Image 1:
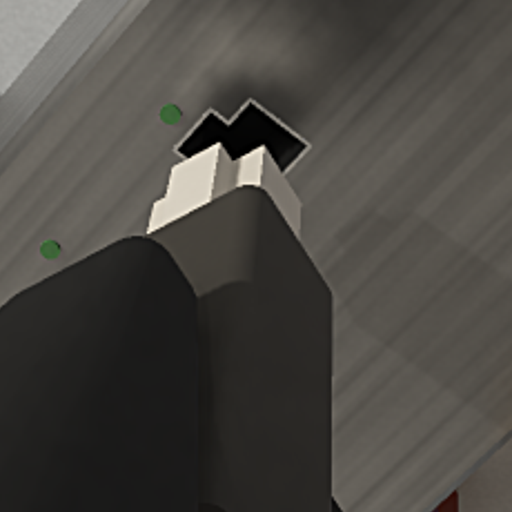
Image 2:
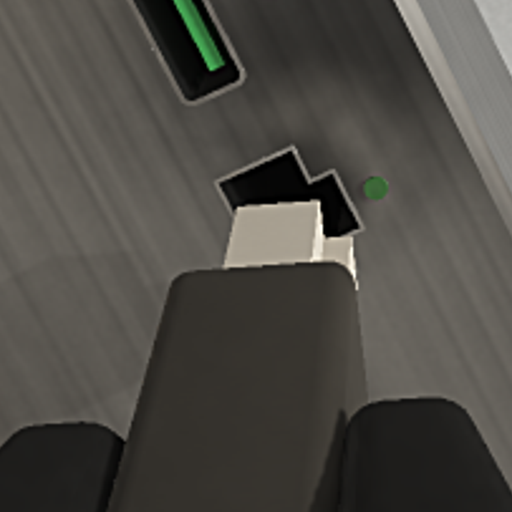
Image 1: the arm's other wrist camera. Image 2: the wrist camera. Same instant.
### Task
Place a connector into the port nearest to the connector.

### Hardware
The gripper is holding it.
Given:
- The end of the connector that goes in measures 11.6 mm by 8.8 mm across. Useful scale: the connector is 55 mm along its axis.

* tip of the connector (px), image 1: (227, 201)
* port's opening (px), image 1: (240, 166)
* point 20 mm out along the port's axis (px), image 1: (213, 275)
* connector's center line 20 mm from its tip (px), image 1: (211, 313)
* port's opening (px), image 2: (286, 227)
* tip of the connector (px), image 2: (286, 268)
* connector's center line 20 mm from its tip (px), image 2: (266, 396)
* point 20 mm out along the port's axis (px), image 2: (262, 324)
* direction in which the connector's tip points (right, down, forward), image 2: [0.03, -0.31, 0.95]
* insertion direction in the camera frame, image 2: [0.05, -0.24, 0.97]
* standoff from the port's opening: 9 mm
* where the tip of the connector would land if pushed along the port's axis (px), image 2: (295, 229)
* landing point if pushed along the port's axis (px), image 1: (238, 158)

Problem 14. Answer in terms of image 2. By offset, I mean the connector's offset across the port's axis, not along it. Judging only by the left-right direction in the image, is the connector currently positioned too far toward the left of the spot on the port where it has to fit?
No

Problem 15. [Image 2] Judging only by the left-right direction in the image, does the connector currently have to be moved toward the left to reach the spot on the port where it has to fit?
Yes

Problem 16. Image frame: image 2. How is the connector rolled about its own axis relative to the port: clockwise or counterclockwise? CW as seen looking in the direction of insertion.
clockwise

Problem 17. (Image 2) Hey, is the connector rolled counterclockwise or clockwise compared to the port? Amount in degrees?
clockwise, 21°

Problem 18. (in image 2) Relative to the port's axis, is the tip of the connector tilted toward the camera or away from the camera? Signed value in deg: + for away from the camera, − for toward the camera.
-4

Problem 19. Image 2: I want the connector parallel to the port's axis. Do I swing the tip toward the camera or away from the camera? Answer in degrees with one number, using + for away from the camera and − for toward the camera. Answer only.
+4

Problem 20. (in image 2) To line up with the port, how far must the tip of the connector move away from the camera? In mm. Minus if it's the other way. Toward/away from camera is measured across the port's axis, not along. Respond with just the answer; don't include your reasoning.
0

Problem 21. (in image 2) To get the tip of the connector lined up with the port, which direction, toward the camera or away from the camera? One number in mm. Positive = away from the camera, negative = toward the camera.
0
